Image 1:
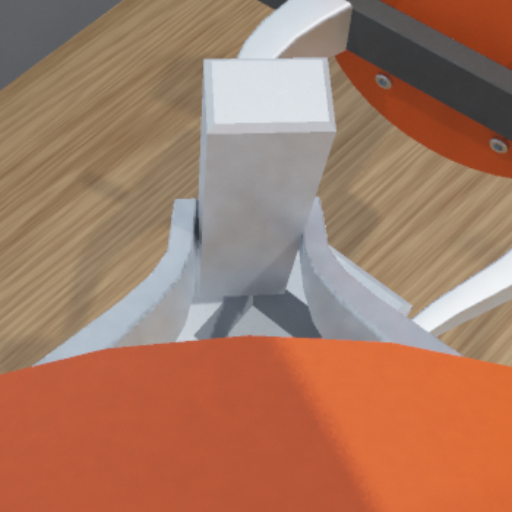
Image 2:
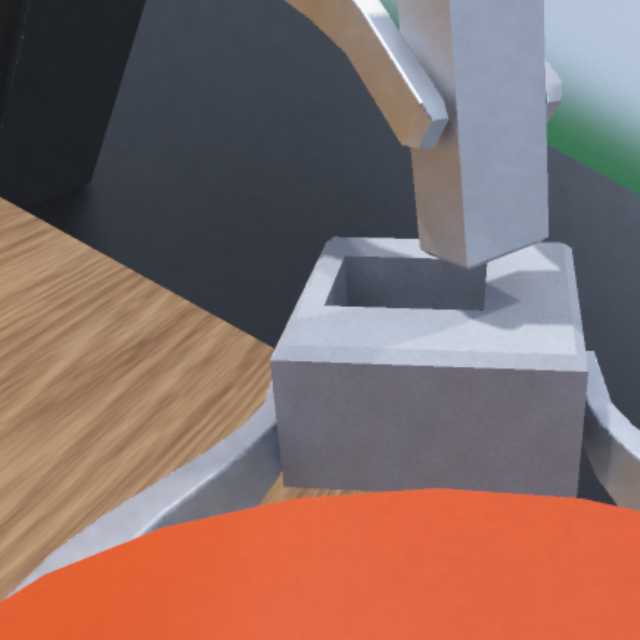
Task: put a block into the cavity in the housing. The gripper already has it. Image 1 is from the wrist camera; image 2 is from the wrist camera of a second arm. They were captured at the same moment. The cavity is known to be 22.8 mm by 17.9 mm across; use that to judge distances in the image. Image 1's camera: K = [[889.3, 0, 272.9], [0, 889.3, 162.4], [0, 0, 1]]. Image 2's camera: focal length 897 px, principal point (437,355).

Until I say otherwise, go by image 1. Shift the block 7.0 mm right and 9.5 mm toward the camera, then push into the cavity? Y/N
No. Tilt the block's tail end 2.7 degrees left and 3.8 degrees away from the camera, pivoting on its leading end. Roll it 43.1 degrees clockwise, as seen from its tail end. Then make that move, and slide it straight in.
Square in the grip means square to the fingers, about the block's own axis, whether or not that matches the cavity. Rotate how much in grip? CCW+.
-2.7°
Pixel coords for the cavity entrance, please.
(273,337)
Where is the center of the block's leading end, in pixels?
(239,269)
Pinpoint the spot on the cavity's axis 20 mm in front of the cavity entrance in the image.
(278,295)
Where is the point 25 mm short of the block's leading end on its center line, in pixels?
(248,215)
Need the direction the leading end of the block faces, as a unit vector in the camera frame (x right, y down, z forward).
[-0.09, 0.45, 0.89]
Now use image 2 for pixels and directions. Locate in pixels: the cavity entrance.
(409,281)
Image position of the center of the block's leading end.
(484,248)
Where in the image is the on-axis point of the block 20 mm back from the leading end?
(476,105)
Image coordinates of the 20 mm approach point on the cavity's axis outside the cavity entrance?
(407,150)
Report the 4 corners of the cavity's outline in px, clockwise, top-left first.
(344,256), (487,260), (483,310), (323,305)
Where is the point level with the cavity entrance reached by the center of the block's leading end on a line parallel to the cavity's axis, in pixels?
(483,295)
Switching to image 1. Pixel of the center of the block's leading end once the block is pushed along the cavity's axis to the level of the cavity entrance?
(239,285)
